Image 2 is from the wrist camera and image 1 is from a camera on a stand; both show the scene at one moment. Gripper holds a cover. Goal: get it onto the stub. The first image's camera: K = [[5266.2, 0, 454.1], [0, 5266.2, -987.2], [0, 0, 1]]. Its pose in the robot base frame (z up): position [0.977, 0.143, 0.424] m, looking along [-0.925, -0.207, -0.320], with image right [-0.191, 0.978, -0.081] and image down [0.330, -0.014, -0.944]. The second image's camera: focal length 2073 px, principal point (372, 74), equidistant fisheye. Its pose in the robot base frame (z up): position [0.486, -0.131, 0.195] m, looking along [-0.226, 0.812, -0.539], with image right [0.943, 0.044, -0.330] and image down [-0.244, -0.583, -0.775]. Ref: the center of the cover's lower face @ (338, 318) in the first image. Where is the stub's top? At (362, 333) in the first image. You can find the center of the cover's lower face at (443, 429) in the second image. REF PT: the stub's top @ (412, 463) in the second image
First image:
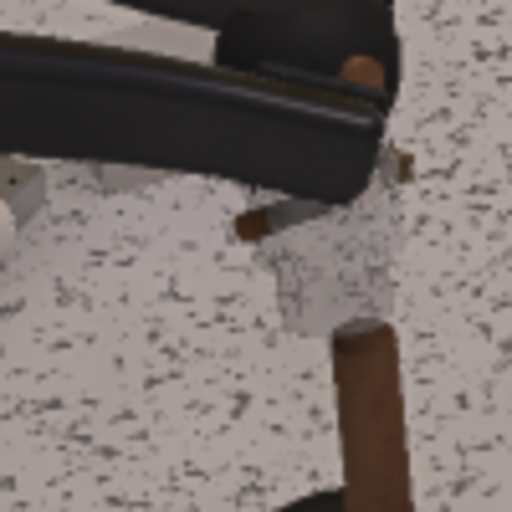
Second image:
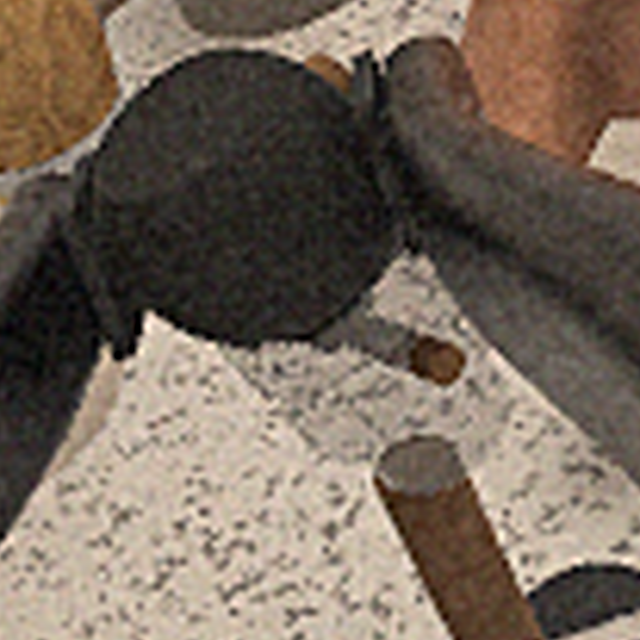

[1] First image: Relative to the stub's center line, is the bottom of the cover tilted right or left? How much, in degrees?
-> right, 1°

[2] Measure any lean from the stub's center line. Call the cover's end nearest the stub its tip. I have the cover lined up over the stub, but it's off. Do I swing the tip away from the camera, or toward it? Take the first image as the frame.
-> Away from the camera.

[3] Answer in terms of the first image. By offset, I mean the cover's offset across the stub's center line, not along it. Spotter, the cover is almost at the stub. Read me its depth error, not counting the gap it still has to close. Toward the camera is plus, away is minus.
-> +3.9 mm

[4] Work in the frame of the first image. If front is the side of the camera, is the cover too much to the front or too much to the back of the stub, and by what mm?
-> Too much to the front, 3.9 mm.
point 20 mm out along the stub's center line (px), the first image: (348, 189)
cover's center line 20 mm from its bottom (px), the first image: (318, 158)
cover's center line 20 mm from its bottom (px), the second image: (321, 290)
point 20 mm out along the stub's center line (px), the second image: (336, 304)
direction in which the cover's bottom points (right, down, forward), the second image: [0.51, 0.67, 0.54]
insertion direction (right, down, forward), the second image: [0.33, 0.78, 0.54]
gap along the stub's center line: 4.9 mm
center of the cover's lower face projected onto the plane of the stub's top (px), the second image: (460, 467)
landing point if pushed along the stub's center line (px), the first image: (341, 353)

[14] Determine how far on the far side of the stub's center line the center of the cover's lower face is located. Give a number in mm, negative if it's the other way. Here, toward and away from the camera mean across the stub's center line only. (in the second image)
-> -3.1

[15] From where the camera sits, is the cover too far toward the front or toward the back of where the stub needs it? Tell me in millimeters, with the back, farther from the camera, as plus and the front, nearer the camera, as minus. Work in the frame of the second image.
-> -3.1 mm
